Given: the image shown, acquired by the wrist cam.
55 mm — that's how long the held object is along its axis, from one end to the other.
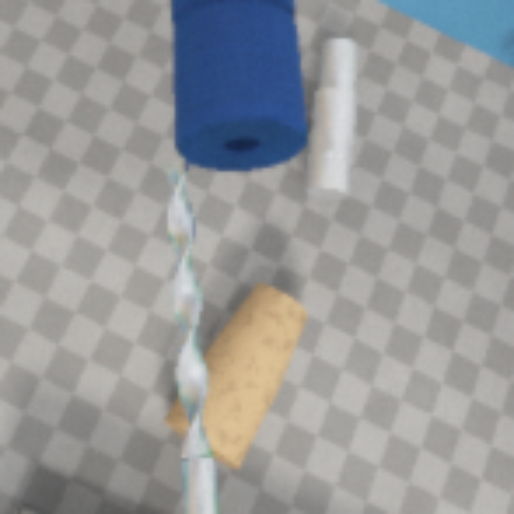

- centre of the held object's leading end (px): (177, 164)
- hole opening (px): (242, 147)
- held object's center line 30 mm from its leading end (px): (198, 456)
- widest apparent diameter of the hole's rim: 37 px
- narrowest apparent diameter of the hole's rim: 15 px
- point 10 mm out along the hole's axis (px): (247, 233)
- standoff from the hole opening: 0.0019 m
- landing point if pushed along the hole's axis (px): (177, 149)
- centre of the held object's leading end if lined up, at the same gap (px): (243, 162)
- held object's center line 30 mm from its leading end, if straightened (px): (185, 457)
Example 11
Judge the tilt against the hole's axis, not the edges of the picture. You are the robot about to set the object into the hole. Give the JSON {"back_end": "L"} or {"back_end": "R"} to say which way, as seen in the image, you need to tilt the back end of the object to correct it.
{"back_end": "L"}
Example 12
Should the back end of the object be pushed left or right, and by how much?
Left, 2°
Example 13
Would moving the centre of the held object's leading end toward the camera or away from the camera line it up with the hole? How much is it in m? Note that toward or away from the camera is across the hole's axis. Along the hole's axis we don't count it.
away, 0.0003 m
